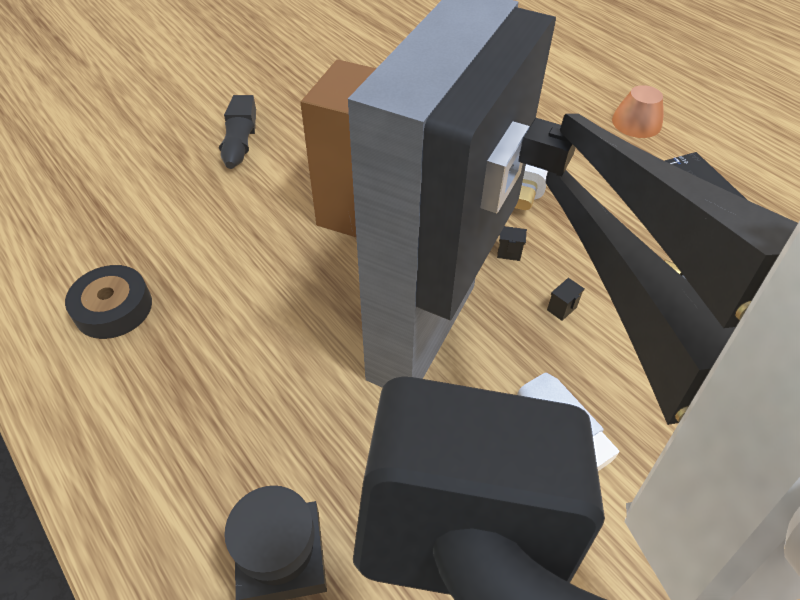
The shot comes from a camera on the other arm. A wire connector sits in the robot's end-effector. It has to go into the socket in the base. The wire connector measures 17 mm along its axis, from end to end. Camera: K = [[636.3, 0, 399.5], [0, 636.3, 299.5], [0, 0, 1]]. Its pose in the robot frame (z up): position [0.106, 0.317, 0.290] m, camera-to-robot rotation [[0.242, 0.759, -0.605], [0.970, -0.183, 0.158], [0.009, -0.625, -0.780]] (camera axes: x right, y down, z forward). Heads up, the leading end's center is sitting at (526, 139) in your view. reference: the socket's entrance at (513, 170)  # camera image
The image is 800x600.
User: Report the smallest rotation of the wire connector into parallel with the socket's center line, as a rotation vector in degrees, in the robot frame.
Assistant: [0, 0, 0]

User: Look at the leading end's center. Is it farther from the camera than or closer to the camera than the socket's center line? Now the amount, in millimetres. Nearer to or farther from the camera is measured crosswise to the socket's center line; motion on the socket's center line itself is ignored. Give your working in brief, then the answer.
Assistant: Leading end at (526, 139), socket at (513, 170)
Gap along the axis ≈ 0.1 mm
Pushed straight in, it lands at (526, 139)
Its miss has a component of 1.9 px farther from the camera
Scale that way ≈ 0.48 px/mm
Offset = 1.9 / 0.48 = 4.0 mm
Answer: farther, 4.0 mm

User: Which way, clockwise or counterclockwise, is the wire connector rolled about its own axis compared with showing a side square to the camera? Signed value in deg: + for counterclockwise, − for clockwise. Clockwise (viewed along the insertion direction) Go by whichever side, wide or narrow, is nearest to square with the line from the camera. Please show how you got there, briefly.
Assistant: Across its leading end, its midline runs from (524, 151) to (529, 127)
Square to the camera, that would run from (521, 153) to (531, 125)
So it's rolled about 35° counterclockwise
Answer: 35

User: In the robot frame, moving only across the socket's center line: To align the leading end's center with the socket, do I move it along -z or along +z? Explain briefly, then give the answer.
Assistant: Move down in the image ≈ 12.0 mm, along [0.47, -0.40, -0.78]
Move farther from the camera ≈ -4.0 mm, along [-0.60, 0.51, -0.62]
z: 12.0 × -0.78 + -4.0 × -0.62 = -6.9 mm
Answer: -z

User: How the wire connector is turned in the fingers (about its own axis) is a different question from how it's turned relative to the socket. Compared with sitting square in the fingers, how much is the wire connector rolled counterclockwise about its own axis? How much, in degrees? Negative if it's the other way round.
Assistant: 12

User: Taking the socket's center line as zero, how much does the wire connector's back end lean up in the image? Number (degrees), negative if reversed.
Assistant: 0

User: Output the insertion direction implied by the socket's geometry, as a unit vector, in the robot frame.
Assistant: [-0.65, -0.76, 0.00]

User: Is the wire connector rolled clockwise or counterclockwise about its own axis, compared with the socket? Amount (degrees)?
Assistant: clockwise, 2°
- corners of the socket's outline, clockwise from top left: (523, 146), (518, 171), (504, 194), (509, 169)
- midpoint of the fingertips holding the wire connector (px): (559, 147)
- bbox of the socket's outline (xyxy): [504, 146, 523, 194]
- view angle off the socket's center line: 80°
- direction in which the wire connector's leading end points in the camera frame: [-0.89, -0.35, 0.27]
